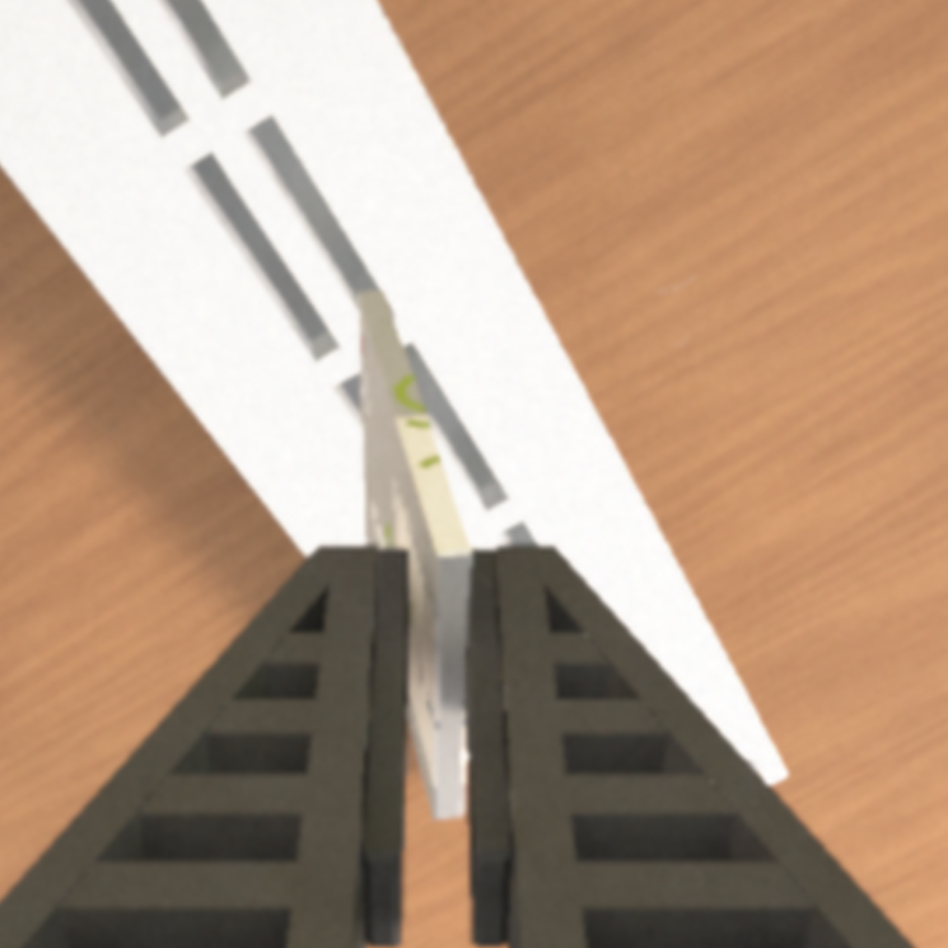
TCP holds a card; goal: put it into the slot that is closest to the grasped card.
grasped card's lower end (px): (373, 424)
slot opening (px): (323, 228)
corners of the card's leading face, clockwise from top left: (356, 291), (384, 288), (388, 540), (364, 543)
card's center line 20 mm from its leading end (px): (418, 580)
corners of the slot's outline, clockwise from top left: (241, 132), (272, 112), (398, 315), (369, 332)
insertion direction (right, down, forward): [-0.17, -0.64, 0.75]
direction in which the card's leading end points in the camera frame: [-0.19, -0.67, 0.72]
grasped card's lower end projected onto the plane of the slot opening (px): (320, 220)
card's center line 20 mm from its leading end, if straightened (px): (412, 571)

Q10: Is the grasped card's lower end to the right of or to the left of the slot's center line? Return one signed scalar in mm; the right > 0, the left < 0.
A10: -0.2

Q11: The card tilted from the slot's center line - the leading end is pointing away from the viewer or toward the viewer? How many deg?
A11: toward, 3 degrees

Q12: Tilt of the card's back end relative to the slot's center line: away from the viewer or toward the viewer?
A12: away

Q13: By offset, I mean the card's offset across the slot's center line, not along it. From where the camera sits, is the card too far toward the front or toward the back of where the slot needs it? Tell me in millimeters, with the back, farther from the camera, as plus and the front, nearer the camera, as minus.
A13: -1.0 mm

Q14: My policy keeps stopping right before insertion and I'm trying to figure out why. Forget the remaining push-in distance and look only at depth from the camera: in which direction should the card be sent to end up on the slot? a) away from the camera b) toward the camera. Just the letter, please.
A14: a

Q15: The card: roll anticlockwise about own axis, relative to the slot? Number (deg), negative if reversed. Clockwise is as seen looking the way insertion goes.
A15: -28

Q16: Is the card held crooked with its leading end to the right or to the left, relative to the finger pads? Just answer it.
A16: left
